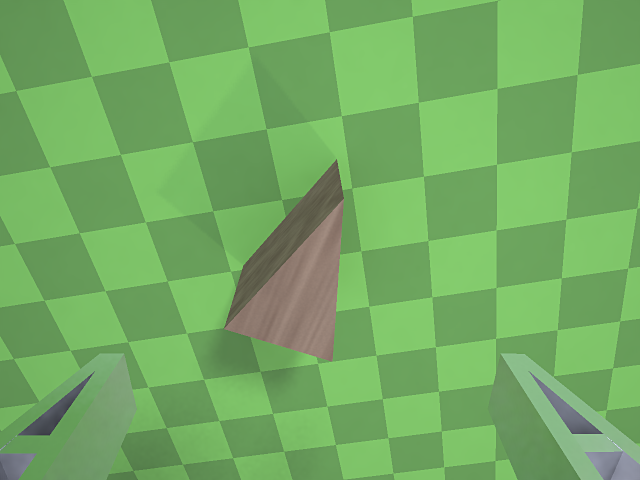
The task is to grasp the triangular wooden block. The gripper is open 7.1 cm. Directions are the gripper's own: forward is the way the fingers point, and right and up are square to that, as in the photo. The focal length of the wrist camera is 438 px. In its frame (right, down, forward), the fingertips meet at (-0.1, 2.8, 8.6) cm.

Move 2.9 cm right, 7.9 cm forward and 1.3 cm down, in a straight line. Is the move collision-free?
No

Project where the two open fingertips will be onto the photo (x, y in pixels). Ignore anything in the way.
(295, 255) and (485, 255)

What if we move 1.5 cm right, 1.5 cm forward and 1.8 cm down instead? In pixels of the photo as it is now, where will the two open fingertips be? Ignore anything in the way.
(227, 393) and (517, 392)

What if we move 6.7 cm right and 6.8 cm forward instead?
(406, 236) and (615, 237)

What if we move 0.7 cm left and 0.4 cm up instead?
(88, 365) and (460, 365)

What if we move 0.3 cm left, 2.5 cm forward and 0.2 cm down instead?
(157, 316) and (441, 316)

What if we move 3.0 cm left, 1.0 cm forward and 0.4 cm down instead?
(9, 365) and (336, 365)

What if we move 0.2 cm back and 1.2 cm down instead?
(137, 435) and (487, 434)

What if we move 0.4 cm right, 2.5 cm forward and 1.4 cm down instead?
(190, 355) and (462, 355)
